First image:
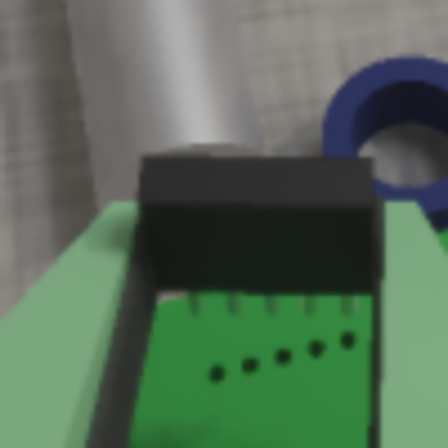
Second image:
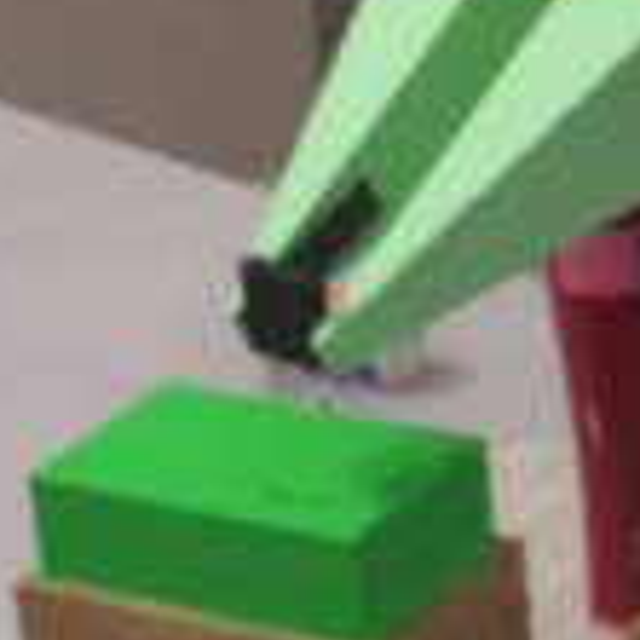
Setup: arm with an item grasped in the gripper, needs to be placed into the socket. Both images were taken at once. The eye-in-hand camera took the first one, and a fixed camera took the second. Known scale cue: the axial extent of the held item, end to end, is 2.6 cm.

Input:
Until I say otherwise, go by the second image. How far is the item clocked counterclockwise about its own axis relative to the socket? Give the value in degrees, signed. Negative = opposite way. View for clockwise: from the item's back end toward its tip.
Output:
-15
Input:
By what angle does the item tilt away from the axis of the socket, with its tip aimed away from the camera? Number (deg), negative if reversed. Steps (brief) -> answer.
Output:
If it were straight, the item would be seen about 66° from end-on
It's seen about 67° from end-on
Its back end leans 67 - 66 = 1° away from the camera, so its tip points toward the camera
Answer: -1
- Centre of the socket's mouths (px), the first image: [282, 356]
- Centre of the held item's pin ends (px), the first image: [272, 309]
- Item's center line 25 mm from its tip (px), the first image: [257, 188]
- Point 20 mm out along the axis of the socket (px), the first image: [267, 280]
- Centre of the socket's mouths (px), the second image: [301, 498]
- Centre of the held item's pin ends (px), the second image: [298, 403]
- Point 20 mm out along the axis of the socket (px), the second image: [290, 397]
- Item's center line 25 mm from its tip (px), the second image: [281, 273]
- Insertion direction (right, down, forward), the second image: [0.12, 0.91, 0.40]
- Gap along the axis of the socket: 18.1 mm
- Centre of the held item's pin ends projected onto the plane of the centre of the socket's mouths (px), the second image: [308, 494]
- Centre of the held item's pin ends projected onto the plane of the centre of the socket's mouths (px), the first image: [285, 375]
